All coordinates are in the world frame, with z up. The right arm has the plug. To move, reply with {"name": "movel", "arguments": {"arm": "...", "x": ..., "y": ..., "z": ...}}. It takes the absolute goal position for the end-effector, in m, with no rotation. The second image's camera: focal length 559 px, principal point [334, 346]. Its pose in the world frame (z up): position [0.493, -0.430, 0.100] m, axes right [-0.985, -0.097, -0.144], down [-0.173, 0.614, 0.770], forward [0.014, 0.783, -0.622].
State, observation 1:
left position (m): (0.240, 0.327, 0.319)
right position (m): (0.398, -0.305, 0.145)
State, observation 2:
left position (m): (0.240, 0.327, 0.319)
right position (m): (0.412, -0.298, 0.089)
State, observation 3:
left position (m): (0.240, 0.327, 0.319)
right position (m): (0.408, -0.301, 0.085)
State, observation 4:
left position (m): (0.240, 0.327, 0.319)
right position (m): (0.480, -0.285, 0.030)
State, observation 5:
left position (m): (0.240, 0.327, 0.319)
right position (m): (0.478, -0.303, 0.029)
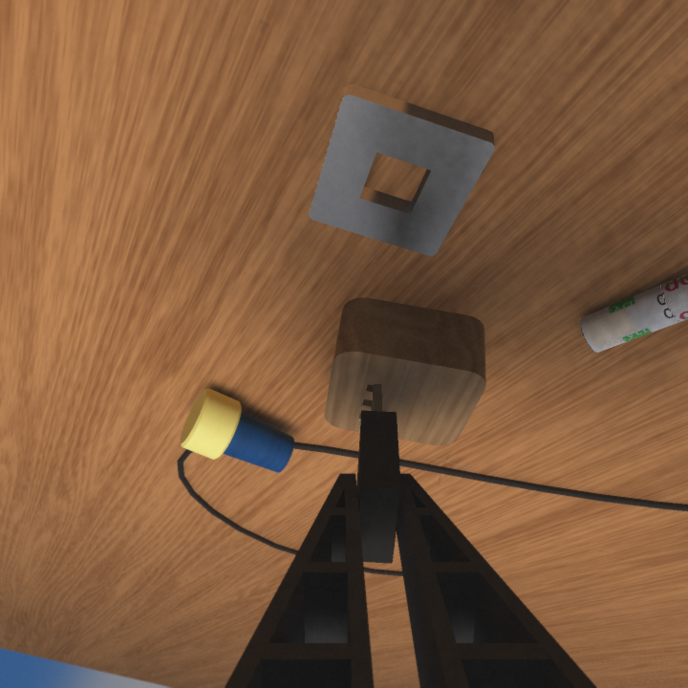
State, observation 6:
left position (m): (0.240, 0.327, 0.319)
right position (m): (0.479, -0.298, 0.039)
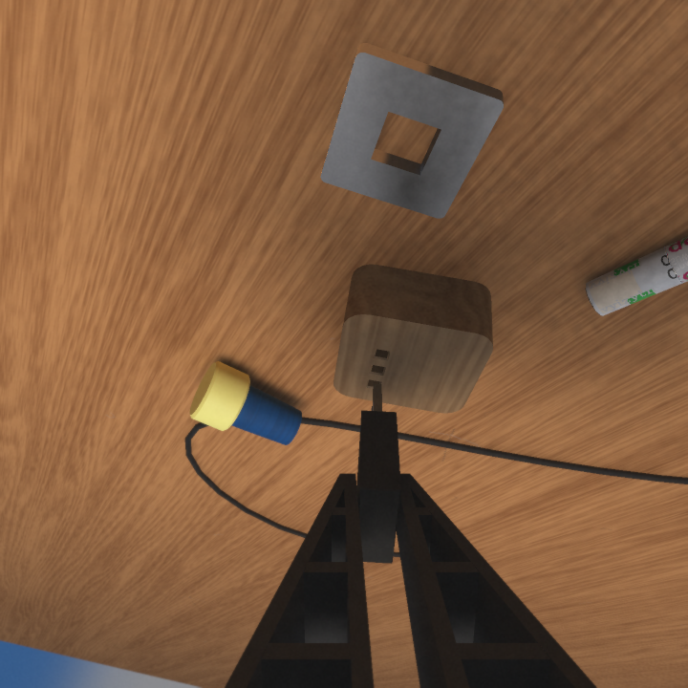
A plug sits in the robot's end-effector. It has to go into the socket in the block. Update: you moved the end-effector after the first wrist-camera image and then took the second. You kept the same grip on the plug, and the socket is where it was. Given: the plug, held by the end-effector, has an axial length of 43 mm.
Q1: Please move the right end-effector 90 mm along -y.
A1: {"name": "movel", "arguments": {"arm": "right", "x": 0.479, "y": -0.388, "z": 0.039}}
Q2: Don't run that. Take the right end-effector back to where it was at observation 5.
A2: {"name": "movel", "arguments": {"arm": "right", "x": 0.478, "y": -0.303, "z": 0.029}}
